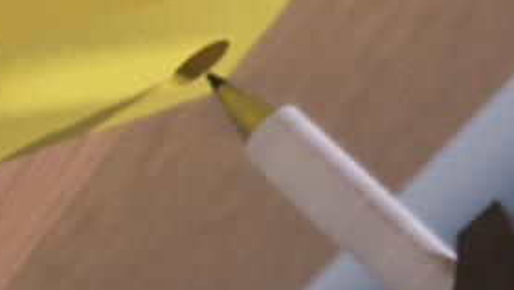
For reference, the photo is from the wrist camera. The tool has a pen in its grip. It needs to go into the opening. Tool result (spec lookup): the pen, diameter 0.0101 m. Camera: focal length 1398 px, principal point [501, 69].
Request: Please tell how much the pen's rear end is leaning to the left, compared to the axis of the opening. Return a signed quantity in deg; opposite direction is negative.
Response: -8
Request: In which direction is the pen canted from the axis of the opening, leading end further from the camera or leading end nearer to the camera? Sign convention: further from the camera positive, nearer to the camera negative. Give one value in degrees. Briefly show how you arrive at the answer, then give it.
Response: If it were straight, the pen would be seen about 73° from end-on
It's seen about 64° from end-on
Its rear end leans 73 - 64 = 9° nearer to the camera, so its leading end points further from the camera
So: 9
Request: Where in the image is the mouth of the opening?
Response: [199, 63]
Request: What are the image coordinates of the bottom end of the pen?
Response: [208, 74]
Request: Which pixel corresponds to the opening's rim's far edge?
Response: [206, 72]
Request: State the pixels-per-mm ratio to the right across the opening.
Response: 6.7
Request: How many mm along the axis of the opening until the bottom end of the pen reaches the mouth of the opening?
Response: 2.5 mm
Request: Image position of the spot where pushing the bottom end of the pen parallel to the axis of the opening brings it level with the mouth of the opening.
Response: [198, 62]
